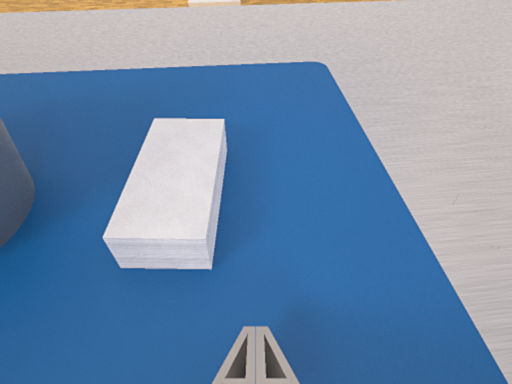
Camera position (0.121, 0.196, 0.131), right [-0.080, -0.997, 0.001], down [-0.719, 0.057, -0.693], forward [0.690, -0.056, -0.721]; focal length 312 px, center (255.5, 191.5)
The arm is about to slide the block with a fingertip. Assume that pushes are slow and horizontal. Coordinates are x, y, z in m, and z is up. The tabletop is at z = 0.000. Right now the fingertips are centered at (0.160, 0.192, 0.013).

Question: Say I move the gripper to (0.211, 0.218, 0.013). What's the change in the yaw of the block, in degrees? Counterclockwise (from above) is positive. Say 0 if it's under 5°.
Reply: 0
